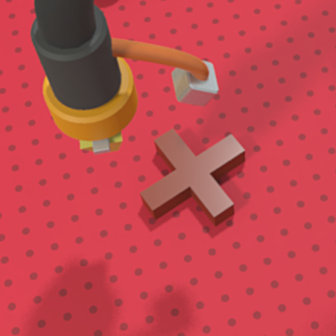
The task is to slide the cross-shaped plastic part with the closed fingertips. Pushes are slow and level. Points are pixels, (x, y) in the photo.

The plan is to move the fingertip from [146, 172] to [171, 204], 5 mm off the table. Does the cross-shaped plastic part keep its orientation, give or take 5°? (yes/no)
no
